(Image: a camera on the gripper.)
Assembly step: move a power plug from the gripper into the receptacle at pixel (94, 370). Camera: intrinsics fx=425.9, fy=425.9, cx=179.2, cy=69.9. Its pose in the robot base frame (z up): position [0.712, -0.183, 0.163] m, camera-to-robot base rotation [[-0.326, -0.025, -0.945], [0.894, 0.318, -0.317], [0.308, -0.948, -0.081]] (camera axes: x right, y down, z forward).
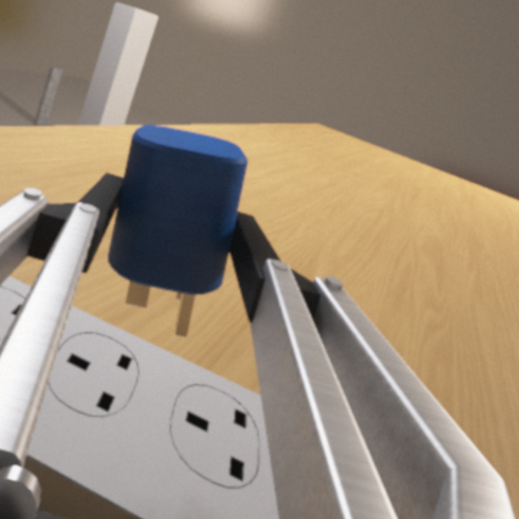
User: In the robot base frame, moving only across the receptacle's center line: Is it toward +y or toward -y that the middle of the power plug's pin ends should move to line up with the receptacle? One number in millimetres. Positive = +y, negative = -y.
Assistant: -17.6
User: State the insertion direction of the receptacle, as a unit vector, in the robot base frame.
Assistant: [0.00, 0.00, -1.00]
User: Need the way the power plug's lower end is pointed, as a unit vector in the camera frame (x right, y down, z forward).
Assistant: [-0.20, 0.98, 0.02]
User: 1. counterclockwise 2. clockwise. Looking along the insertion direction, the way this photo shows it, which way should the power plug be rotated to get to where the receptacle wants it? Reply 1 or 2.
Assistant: 2
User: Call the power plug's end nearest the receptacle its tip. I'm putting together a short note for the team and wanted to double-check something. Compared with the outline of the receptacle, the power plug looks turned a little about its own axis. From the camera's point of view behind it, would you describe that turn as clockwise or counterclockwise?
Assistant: Counterclockwise
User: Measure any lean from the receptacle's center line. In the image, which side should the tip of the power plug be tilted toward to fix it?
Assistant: Left
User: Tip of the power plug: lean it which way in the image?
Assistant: Left
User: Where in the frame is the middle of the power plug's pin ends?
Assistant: (155, 307)
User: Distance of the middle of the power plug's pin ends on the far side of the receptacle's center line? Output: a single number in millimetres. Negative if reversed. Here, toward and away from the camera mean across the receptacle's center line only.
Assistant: -12.6
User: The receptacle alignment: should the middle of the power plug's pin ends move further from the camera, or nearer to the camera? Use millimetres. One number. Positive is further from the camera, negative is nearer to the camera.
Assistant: 12.6
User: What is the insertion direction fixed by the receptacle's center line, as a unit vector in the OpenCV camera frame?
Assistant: [-0.31, 0.95, 0.08]
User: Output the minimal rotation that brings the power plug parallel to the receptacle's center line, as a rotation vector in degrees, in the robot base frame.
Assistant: [-7, 1, 0]
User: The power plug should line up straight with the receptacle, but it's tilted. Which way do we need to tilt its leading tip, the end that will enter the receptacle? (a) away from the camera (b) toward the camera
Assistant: a
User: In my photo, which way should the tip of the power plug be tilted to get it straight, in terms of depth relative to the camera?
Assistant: Away from the camera
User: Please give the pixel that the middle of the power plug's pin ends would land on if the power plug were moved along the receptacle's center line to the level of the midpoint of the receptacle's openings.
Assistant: (121, 409)
